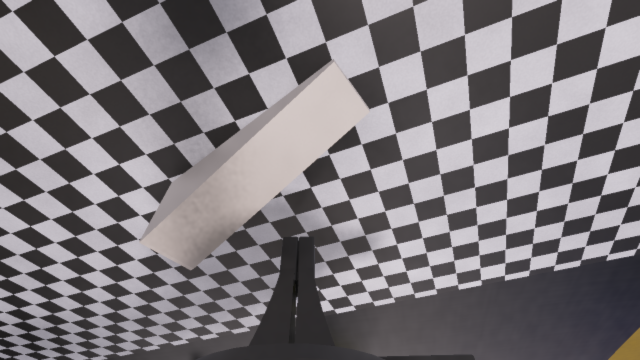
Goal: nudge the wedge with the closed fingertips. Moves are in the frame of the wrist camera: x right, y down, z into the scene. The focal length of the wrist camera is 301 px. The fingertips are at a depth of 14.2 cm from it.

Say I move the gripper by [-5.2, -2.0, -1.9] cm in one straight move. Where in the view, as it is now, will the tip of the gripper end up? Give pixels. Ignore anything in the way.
[169, 206]

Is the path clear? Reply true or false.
false

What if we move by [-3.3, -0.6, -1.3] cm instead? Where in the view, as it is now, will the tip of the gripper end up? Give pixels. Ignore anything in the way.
[220, 237]

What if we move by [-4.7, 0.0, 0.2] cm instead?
[201, 244]

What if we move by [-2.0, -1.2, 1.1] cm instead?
[261, 216]

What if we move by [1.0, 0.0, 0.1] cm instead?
[320, 244]

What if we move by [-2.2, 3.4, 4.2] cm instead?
[267, 285]
